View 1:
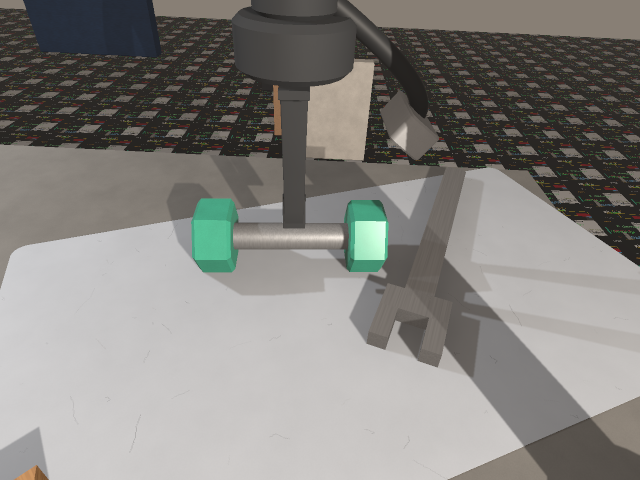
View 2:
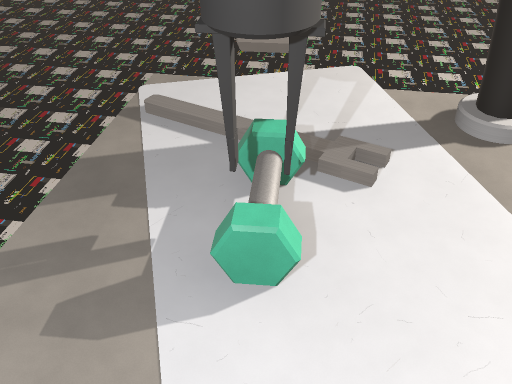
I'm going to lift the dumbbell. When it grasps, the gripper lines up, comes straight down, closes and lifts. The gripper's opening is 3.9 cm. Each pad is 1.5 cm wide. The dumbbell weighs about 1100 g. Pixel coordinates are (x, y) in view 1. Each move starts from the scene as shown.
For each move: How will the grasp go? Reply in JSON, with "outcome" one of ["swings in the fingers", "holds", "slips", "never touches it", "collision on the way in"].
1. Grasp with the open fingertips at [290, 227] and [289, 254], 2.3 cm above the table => {"outcome": "holds"}
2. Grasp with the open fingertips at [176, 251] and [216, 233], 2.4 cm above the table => {"outcome": "collision on the way in"}
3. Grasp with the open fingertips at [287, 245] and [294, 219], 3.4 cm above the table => {"outcome": "slips"}
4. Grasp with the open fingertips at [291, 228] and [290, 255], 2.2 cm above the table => {"outcome": "holds"}
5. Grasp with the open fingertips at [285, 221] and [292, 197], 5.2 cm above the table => {"outcome": "never touches it"}
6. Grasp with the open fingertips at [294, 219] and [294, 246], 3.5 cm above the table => {"outcome": "slips"}
